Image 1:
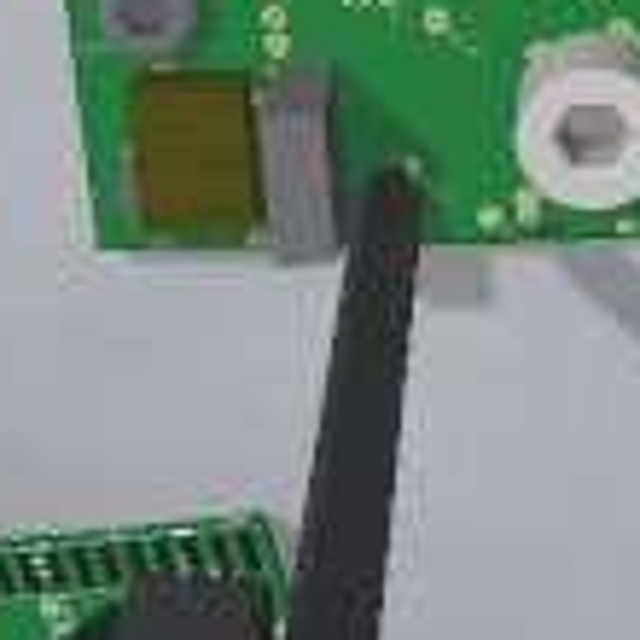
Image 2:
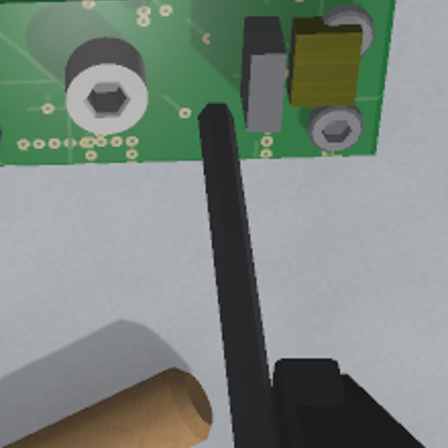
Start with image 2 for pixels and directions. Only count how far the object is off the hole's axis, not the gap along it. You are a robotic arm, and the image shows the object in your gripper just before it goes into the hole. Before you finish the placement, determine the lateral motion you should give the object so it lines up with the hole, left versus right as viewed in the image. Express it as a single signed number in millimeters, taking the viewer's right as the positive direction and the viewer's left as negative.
-12 mm
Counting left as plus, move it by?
12 mm
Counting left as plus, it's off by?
-12 mm
